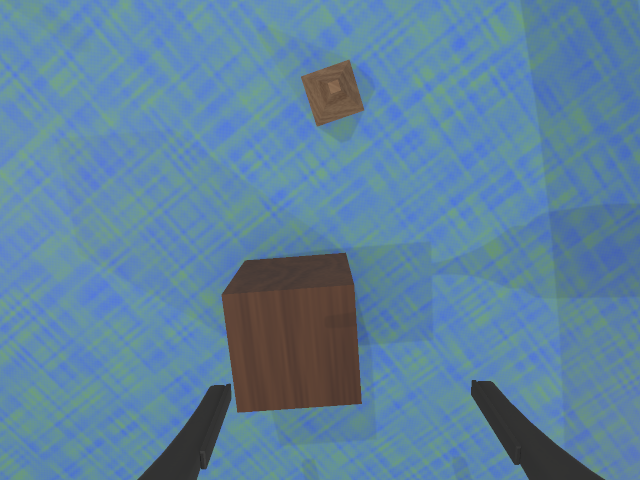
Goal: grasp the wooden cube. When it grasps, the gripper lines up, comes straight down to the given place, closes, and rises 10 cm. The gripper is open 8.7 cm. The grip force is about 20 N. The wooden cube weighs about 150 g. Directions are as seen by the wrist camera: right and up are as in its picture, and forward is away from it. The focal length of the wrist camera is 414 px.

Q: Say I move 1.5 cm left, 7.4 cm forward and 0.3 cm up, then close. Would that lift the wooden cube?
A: Yes

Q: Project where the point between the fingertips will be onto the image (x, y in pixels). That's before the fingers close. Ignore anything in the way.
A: (312, 334)

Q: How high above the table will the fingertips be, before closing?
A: 4.0 cm

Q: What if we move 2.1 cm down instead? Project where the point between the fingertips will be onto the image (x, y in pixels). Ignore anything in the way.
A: (351, 447)

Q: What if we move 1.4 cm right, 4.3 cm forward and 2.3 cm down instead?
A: (373, 406)

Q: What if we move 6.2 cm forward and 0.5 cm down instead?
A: (341, 355)

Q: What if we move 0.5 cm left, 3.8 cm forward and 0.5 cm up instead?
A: (333, 347)
